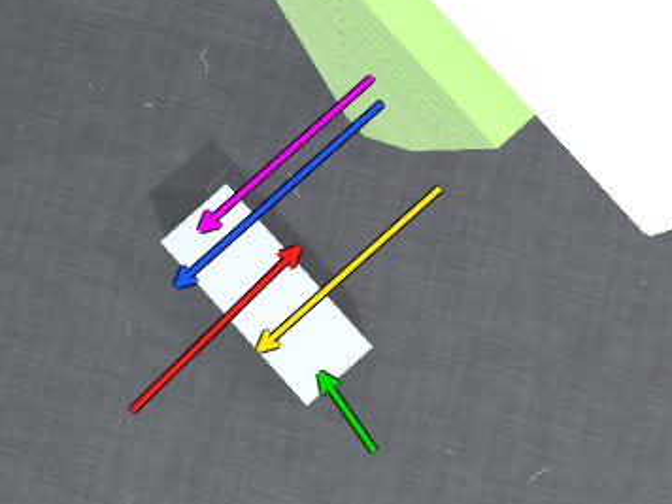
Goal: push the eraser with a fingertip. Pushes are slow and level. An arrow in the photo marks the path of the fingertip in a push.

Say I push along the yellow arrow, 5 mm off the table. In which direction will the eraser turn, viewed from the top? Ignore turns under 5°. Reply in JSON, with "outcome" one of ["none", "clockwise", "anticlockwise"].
{"outcome": "clockwise"}
